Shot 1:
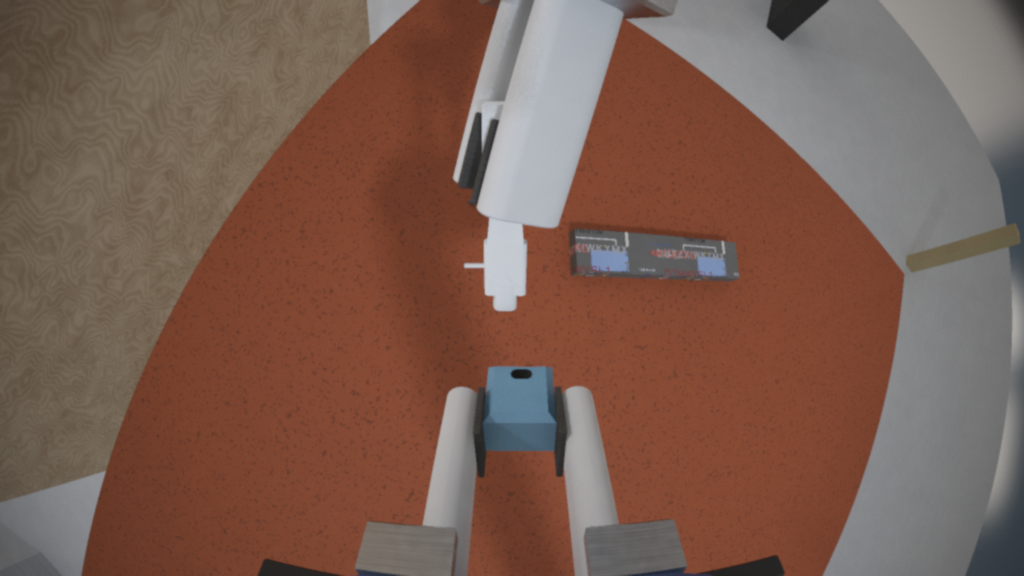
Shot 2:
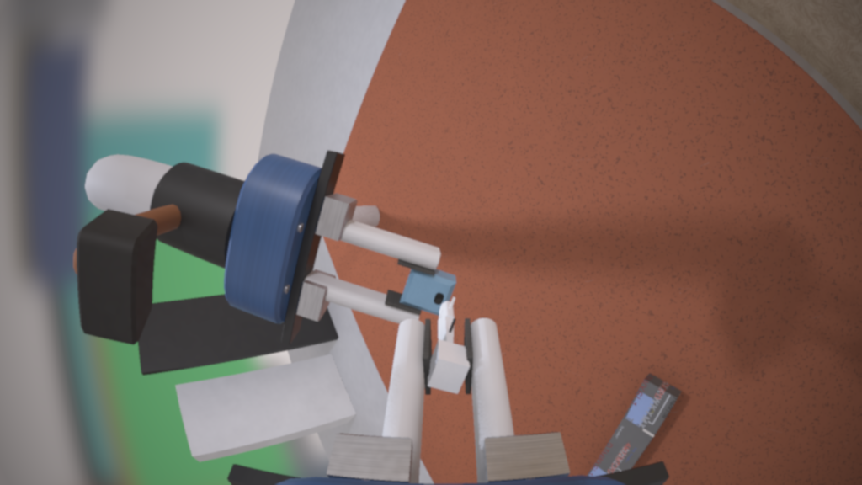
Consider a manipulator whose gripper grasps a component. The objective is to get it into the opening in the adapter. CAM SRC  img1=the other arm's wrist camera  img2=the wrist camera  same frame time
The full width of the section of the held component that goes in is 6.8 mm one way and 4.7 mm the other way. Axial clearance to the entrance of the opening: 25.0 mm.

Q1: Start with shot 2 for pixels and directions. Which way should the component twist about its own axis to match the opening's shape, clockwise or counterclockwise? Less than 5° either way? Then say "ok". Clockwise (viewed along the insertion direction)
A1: ok

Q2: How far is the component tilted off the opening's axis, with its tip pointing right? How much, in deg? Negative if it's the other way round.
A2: -0.2

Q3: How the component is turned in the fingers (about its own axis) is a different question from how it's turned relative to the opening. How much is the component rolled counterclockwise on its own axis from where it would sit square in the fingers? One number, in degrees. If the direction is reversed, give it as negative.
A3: -19.0

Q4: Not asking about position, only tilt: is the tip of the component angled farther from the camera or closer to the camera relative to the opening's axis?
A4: closer

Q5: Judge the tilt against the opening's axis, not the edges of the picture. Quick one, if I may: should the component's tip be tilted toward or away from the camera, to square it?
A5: Away

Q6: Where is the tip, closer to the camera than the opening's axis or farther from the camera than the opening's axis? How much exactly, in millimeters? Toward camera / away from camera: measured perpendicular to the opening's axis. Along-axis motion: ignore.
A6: closer, 3.9 mm

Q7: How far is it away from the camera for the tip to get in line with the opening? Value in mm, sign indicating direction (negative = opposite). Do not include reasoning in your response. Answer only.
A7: 3.9
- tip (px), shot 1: (505, 306)
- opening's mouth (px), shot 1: (521, 374)
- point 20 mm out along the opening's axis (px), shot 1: (521, 323)
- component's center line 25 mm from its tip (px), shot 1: (505, 227)
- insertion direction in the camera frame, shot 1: [0.01, 0.87, 0.49]
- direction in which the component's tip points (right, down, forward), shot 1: [-0.02, 0.88, 0.48]
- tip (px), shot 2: (445, 308)
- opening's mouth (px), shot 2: (438, 298)
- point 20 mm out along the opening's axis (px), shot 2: (438, 312)
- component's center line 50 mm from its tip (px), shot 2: (447, 363)
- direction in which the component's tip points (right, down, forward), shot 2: [0.00, -0.21, 0.98]
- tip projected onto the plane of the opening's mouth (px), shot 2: (444, 291)
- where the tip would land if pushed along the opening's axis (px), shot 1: (507, 370)

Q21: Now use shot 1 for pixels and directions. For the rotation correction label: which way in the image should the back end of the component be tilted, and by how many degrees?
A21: Left, 1.5°

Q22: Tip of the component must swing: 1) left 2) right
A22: 2

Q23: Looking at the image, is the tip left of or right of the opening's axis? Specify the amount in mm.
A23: left, 4.7 mm

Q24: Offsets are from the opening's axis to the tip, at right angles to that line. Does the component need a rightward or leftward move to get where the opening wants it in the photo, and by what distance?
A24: Rightward, 4.7 mm
